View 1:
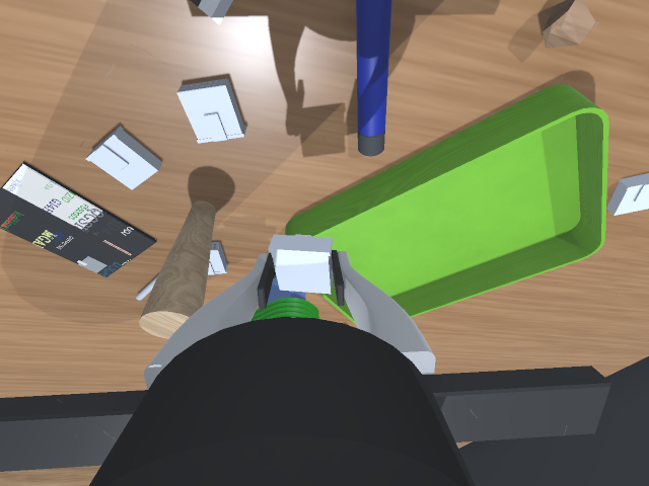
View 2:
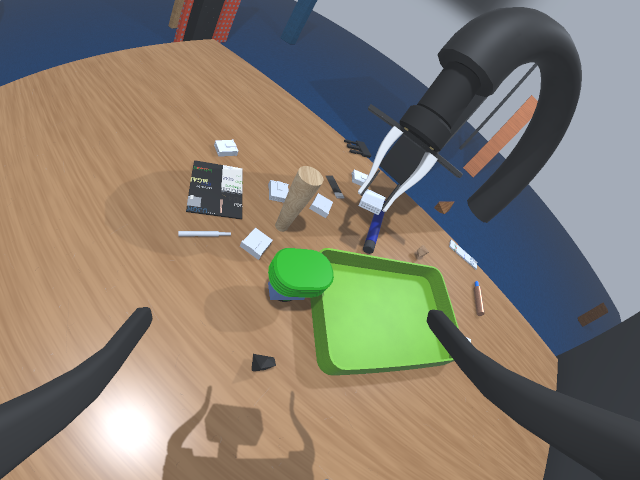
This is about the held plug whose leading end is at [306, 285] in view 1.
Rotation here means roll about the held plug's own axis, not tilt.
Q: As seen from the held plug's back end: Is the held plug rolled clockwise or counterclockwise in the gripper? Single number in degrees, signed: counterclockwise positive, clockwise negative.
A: -10.9

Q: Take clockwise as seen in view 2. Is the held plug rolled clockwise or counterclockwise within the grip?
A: Counterclockwise
